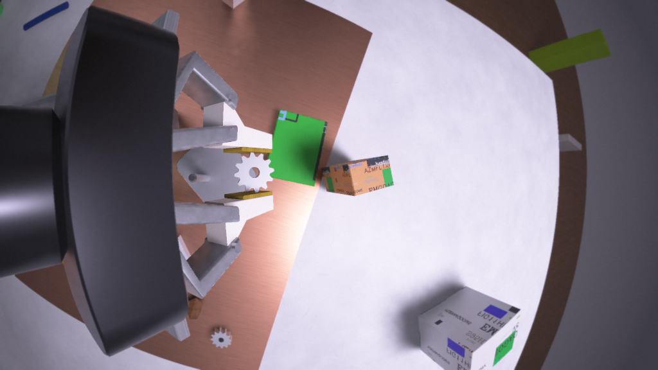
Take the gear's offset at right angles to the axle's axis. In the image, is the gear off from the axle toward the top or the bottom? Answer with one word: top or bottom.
top
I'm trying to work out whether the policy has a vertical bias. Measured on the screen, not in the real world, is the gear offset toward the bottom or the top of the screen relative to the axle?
Top
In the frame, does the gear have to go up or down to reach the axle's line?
It has to go down in the frame.
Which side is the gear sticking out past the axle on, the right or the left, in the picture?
right
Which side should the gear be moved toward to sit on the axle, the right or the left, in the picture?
left
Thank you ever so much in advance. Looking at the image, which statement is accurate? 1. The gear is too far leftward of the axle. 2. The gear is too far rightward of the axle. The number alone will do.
2
